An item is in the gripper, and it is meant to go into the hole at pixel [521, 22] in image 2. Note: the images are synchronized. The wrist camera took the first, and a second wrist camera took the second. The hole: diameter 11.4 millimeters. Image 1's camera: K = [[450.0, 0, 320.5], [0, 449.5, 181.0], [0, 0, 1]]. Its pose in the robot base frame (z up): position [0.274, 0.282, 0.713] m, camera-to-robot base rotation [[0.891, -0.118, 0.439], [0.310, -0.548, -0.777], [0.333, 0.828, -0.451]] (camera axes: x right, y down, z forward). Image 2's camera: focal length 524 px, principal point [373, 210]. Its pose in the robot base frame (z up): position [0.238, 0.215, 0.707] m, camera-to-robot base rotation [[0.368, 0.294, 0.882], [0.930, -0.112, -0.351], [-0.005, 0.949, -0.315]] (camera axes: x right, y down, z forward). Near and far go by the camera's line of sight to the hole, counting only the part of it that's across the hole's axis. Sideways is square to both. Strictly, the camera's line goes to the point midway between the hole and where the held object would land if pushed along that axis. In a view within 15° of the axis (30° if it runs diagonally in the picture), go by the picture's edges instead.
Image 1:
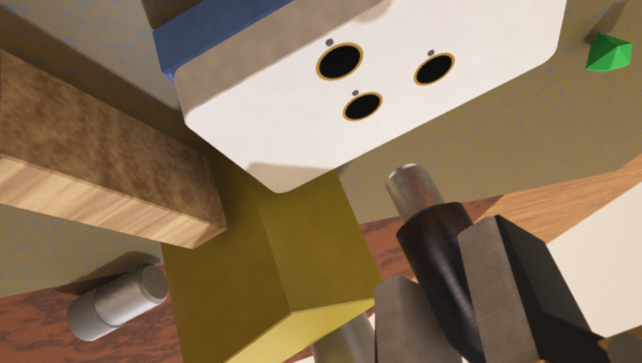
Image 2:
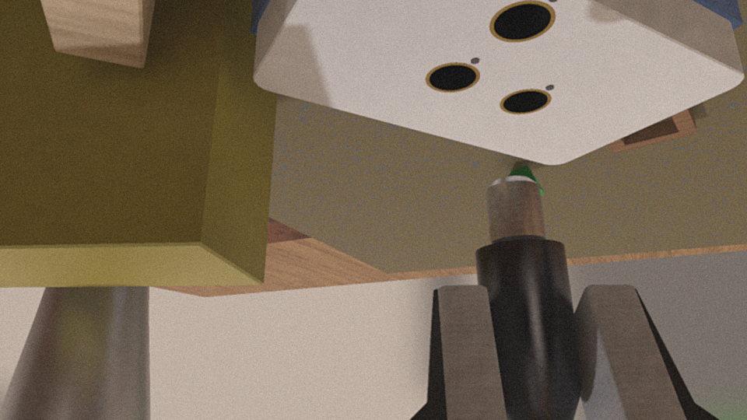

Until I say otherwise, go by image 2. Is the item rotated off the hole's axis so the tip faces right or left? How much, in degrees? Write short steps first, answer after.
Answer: Tip at [511, 182]
30 mm back along its center line: [528, 335]
If it were straight, that would be at [524, 335]
The difference has a component of 4.1 px right
At about 5.66 px/mm, that's 4.1 / 5.66 = 0.7 mm
Its rear end leans asin(0.7 / 30) = 1° that way, so its tip points left
Final answer: 1° left
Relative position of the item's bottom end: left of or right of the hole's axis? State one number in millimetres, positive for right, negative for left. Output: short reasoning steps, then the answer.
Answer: Tip at [511, 182], hole at [521, 22]
Gap along the axis ≈ 32.1 mm
Pushed straight in, it lands at [500, 47]
Its miss has a component of 24.1 px left
Scale that way ≈ 4.9 px/mm
Offset = 24.1 / 4.9 = 4.9 mm
Final answer: -4.9
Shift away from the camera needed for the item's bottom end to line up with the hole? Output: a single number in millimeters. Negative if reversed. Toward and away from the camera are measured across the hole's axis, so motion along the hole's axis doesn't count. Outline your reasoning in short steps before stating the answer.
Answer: Image 2: tip at [511, 182], hole at [521, 22]
Image 1: tip at [402, 172], hole at [339, 62]
Let g be the gap along the axis, d the offset away from image 2's camera, and s the offset to the right in image 2
s ≈ -4.9 mm
In image 2 it looks 30.0 mm out along the axis: 0.8 g + 0.6 d + 0.02 s = 30.0
In image 1 it looks 1.8 mm across the axis (right is positive): 0.72 d + 0.69 s = 1.8
Solving: g = 32.2 mm, d = 7.2 mm
Final answer: -7.2
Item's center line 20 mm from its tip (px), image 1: [441, 245]
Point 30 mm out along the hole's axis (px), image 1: [385, 155]
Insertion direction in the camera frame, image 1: [-0.33, -0.83, 0.45]
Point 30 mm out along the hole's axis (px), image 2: [535, 156]
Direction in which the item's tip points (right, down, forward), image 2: [-0.02, -0.95, 0.32]
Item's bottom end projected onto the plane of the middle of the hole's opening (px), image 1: [354, 77]
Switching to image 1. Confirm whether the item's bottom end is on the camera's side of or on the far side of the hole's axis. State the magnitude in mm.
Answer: 8.6 mm to the far side
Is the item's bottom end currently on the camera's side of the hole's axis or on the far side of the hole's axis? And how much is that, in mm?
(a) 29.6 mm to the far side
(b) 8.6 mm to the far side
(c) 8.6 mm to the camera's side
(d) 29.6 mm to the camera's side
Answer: b
